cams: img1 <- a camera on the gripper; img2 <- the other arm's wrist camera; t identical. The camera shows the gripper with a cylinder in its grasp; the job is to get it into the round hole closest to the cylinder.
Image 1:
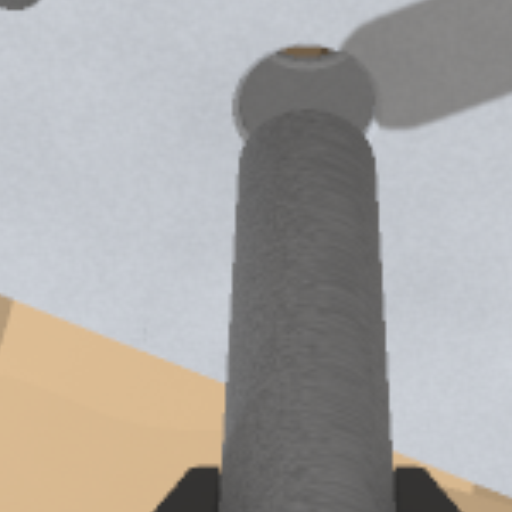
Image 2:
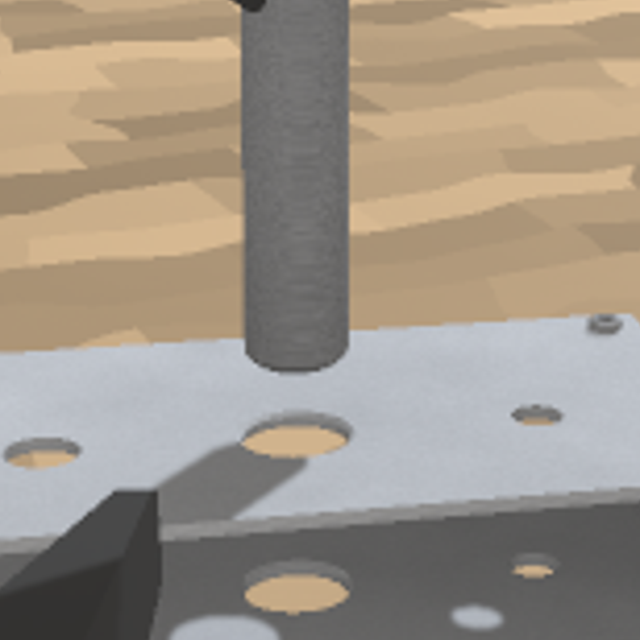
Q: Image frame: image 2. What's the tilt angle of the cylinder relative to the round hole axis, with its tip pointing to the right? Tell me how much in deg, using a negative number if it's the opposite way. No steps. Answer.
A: 0
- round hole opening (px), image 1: x=307, y=109
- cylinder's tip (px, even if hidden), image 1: x=307, y=162
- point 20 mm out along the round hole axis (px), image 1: x=307, y=216
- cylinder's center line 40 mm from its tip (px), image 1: x=307, y=425
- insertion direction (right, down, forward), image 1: [0.00, -0.54, 0.84]
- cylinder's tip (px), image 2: x=296, y=358
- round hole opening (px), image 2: x=295, y=433
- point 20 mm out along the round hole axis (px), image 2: x=294, y=290
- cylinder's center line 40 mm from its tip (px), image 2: x=294, y=60
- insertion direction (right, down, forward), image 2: [-0.03, 0.96, 0.29]
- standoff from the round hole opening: 11 mm
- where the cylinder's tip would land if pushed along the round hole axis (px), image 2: x=296, y=434
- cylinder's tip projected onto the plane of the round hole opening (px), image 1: x=307, y=107
